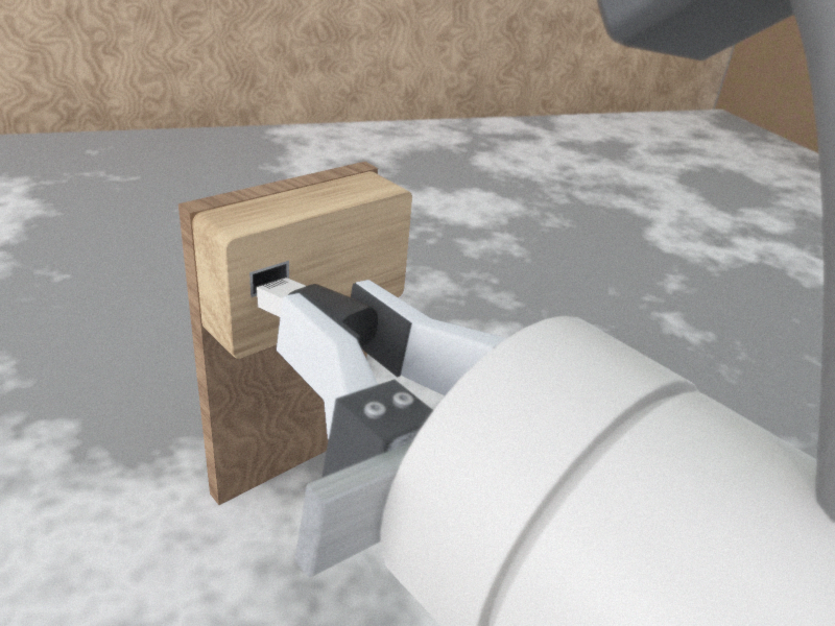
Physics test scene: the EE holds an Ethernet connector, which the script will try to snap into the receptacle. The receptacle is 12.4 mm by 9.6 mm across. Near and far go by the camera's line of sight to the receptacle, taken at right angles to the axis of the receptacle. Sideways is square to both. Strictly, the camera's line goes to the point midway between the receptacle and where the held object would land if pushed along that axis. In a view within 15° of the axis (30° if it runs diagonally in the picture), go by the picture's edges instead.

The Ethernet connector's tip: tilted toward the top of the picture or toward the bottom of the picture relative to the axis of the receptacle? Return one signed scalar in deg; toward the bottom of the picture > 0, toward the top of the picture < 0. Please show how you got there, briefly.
Tip at [272, 291]
30 mm back along its center line: [336, 320]
If it were straight, that would be at [326, 337]
The difference has a component of 19.0 px toward the top of the picture
At about 3.44 px/mm, that's 19.0 / 3.44 = 5.5 mm
Its rear end leans asin(5.5 / 30) = 11° that way, so its tip points toward the bottom of the picture
Answer: 11
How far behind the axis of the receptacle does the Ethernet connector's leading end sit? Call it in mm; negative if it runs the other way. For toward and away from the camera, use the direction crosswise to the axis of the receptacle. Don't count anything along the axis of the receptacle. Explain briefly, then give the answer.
Tip at [272, 291], receptacle at [270, 278]
Gap along the axis ≈ 1.7 mm
Pushed straight in, it lands at [269, 289]
Its miss has a component of 6.2 px away from the viewer
Scale that way ≈ 2.37 px/mm
Offset = 6.2 / 2.37 = 2.6 mm
Answer: 2.6
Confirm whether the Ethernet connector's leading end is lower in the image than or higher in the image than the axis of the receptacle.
lower
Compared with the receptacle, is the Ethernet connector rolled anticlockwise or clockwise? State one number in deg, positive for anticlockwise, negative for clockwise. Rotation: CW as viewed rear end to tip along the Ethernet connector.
-4
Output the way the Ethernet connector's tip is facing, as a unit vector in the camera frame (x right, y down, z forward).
[-0.74, -0.30, 0.60]
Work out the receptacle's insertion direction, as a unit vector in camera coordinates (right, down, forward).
[-0.65, -0.46, 0.60]
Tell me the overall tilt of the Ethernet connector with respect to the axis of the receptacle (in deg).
11°
